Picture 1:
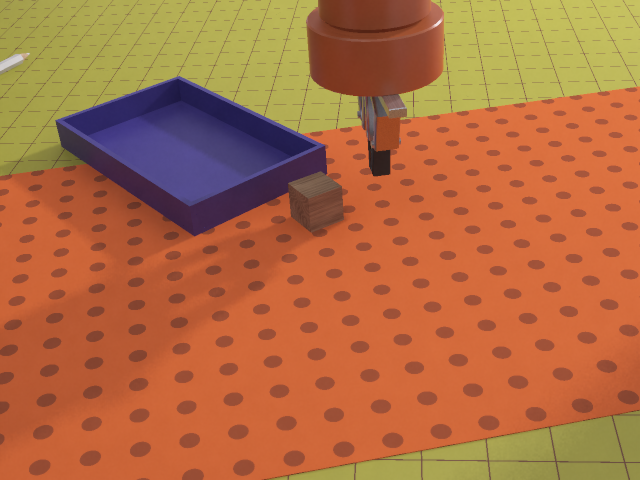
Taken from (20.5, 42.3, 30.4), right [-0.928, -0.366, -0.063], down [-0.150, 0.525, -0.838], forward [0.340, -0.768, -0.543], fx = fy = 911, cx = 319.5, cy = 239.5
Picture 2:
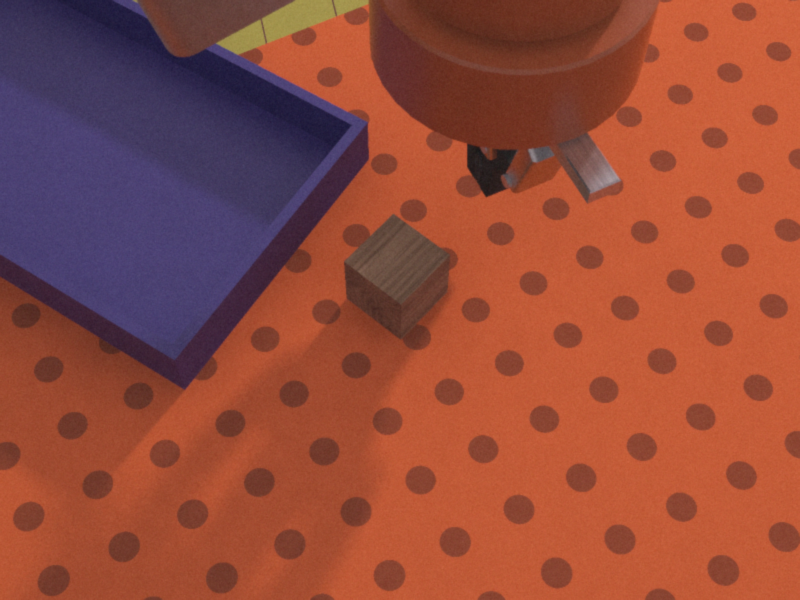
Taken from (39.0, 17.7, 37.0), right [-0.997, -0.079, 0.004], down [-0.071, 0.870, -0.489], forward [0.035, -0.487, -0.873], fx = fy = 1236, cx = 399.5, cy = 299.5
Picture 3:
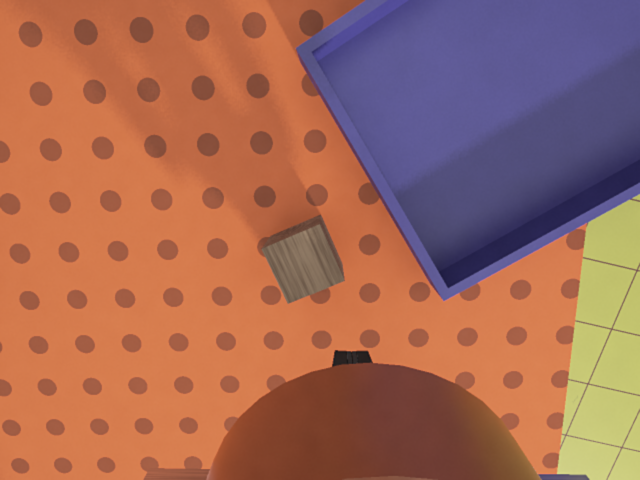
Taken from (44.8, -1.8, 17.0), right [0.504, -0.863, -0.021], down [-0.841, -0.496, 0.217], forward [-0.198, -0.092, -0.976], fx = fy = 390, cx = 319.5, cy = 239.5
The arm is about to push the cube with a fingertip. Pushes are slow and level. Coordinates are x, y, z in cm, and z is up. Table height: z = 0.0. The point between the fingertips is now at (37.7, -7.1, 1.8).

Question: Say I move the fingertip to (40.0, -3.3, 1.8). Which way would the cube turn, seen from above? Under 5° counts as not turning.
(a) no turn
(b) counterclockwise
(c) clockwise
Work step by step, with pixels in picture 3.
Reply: The push goes from (351, 362) to (300, 275).
In picture 3, it goes mostly up.
The center of mass is at (305, 256). Projected to the push's height, it's at (304, 260).
The push's line passes left of the center of mass.
Pushing up, left of the center of mass, turns it clockwise.
Answer: c
